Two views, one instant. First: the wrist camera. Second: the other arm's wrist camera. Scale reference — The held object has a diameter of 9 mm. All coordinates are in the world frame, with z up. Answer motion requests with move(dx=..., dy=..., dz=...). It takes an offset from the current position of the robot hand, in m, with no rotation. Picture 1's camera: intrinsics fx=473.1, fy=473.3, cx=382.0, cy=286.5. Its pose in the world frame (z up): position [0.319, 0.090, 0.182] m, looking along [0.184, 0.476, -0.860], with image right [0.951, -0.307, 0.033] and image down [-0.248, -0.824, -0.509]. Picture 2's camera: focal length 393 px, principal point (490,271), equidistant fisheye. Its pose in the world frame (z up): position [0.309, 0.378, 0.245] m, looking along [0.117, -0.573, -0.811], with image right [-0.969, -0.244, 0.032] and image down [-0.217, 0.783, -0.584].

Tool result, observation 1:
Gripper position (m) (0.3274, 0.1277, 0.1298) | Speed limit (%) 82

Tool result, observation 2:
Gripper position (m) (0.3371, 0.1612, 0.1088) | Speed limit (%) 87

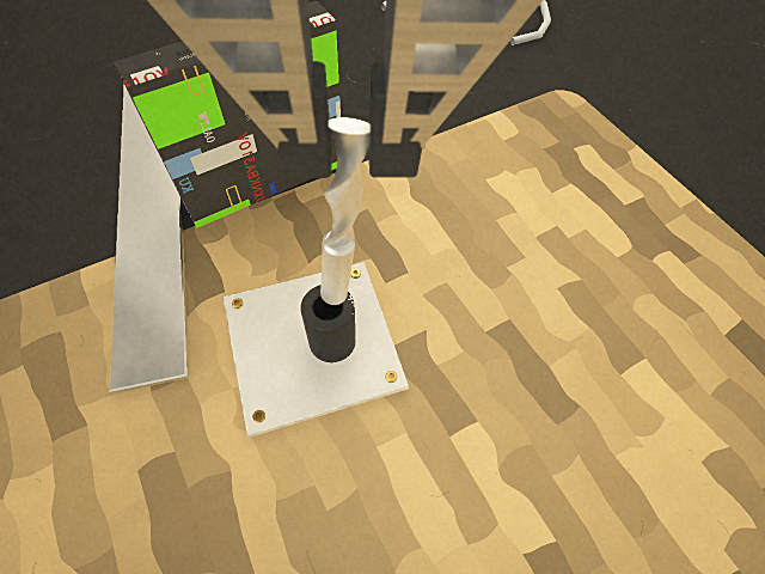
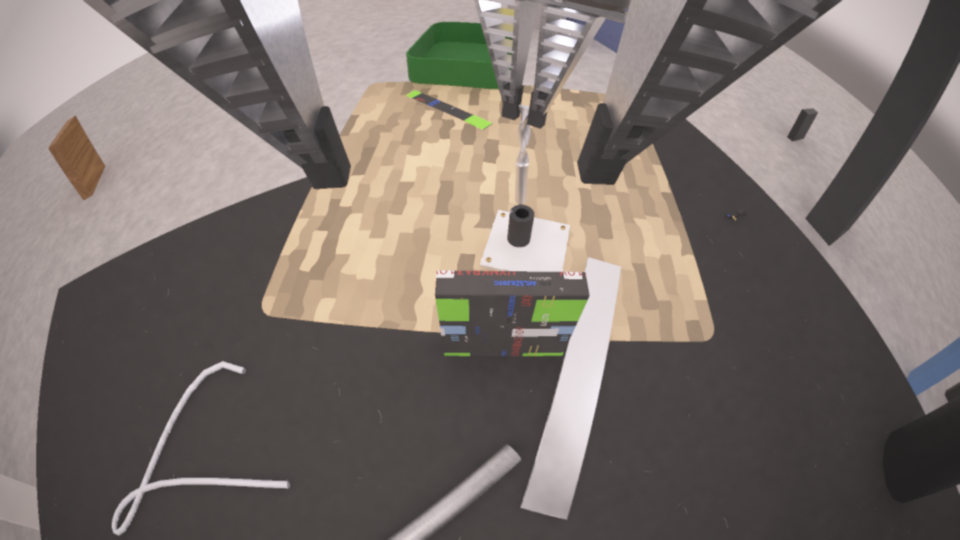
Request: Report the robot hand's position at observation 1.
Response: (0.3274, 0.1277, 0.1298)
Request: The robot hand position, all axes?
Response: (0.3371, 0.1612, 0.1088)
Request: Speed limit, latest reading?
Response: 87%
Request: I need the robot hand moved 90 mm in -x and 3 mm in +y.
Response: move(dx=-0.0900, dy=0.0030, dz=0.0000)
